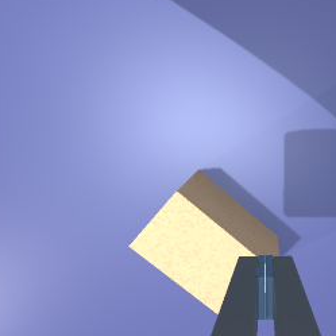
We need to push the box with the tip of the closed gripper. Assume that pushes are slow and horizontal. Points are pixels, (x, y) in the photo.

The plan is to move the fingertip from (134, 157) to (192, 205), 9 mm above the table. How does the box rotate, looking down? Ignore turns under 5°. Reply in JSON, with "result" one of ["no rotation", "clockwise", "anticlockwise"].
{"result": "no rotation"}
